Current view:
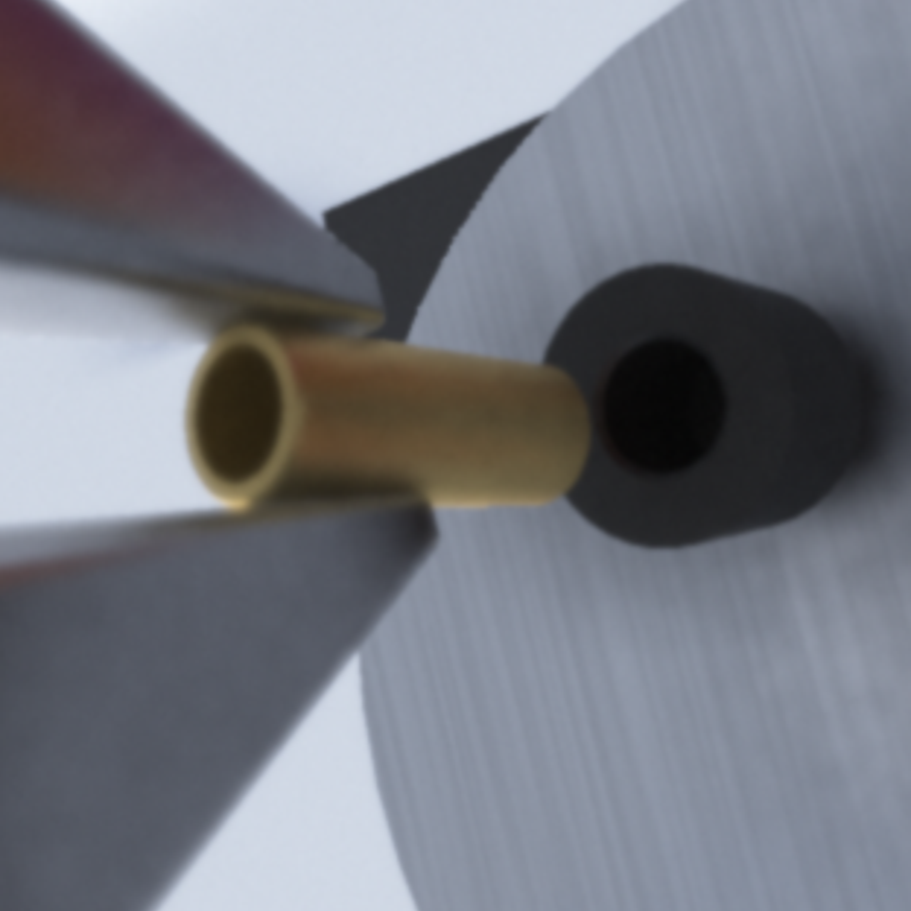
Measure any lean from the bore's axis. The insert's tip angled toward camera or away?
toward
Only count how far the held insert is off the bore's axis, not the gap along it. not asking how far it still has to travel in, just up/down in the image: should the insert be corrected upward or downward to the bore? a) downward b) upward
b
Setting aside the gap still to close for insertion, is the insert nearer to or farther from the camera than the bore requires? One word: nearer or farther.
farther
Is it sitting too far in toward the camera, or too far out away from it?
Too far out away from it
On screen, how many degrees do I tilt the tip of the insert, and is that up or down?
3°, up
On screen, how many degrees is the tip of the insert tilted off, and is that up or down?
3°, down
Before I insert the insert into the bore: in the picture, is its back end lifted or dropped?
Lifted
